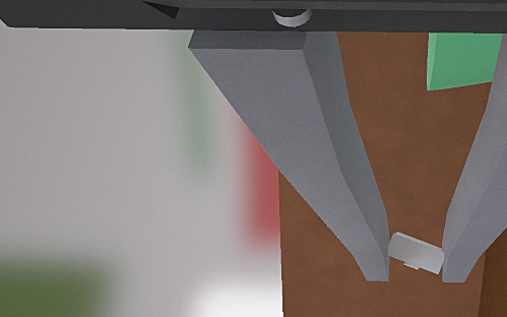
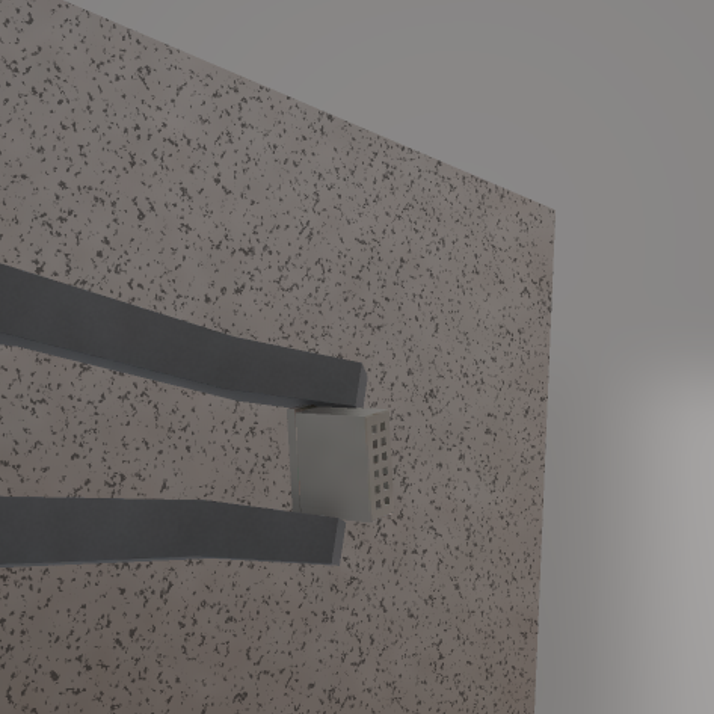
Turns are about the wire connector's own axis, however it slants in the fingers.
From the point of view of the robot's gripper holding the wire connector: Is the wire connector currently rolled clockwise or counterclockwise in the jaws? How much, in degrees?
clockwise, 20 degrees
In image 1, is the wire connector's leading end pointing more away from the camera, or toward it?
away
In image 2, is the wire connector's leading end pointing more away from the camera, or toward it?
toward
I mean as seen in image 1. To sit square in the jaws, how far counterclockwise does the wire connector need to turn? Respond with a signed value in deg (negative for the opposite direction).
20
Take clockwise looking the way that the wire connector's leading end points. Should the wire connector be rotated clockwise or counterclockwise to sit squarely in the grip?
counterclockwise
